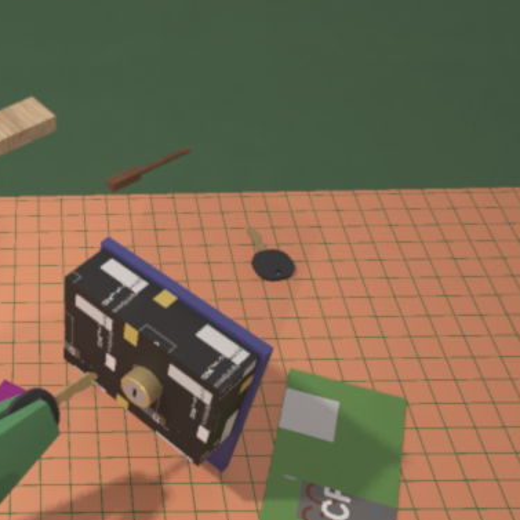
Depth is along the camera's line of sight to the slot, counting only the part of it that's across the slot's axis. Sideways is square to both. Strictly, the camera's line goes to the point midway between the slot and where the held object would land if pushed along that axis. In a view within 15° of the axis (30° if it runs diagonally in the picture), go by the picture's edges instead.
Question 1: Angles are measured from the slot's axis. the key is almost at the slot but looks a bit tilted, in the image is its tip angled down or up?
its tip is angled down.
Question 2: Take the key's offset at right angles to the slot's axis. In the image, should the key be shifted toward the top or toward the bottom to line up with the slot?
Toward the bottom
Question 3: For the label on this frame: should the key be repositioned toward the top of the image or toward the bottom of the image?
Bottom
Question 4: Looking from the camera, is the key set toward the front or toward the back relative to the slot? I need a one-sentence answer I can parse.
It is set toward the back.
